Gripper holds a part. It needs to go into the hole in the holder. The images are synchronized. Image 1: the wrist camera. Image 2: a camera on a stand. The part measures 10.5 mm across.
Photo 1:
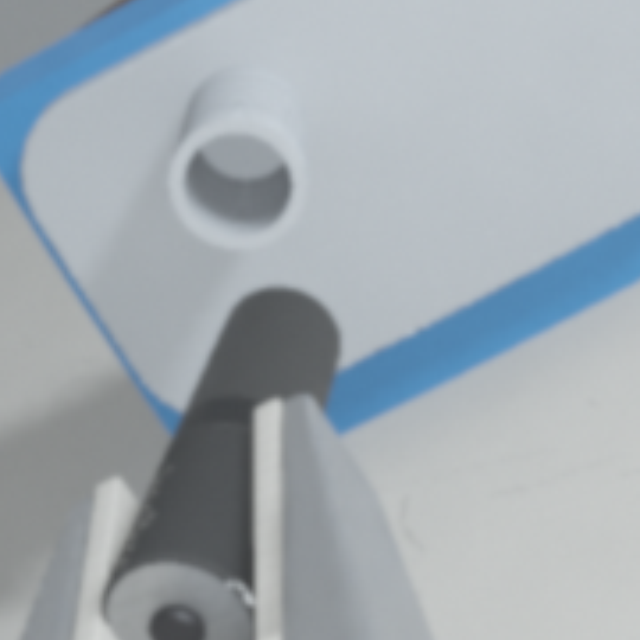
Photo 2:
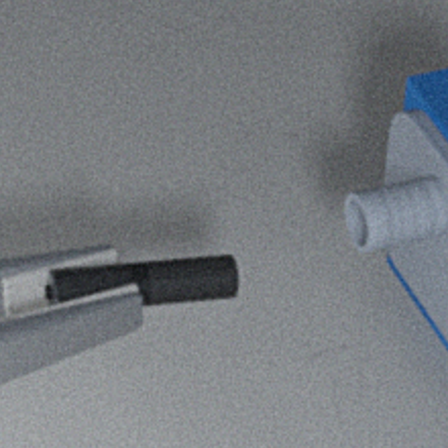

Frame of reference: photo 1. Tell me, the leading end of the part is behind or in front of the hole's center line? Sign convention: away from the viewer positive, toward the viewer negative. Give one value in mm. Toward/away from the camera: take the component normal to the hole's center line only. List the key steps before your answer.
Photo 1: tip at [283, 339], hole at [238, 184]
Photo 2: tip at [233, 276], hole at [357, 223]
Let g be the gap along the axis, d the offset away from photo 1's camera, and s the offset to the right in photo 1
s ≈ 5.6 mm
In photo 1 it looks 12.8 mm out along the axis: 0.34 g + 0.94 d - 0.04 s = 12.8
In photo 2 it looks 31.3 mm out along the axis: 0.93 g + 0.35 d - 0.08 s = 31.3
Solving: g = 33.5 mm, d = 1.7 mm
Answer: 1.7
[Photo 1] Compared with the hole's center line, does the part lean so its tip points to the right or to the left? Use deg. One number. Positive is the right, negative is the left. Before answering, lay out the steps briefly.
Tip at [283, 339]
30 mm back along its center line: [219, 514]
If it were straight, that would be at [277, 515]
The difference has a component of 58.1 px to the left
At about 14.19 px/mm, that's 58.1 / 14.19 = 4.1 mm
Its tail end leans asin(4.1 / 30) = 8° that way, so its tip points to the right
Answer: 8
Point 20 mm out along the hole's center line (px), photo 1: [228, 255]
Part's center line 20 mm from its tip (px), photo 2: [151, 283]
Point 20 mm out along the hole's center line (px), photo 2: [280, 240]
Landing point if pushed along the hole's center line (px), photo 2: [361, 247]
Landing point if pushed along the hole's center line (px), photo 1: [288, 207]
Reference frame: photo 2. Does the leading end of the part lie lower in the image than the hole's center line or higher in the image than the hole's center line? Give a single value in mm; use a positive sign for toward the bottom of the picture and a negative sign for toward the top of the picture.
5.9
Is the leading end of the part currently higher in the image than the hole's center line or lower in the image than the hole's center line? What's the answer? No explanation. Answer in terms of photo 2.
Lower
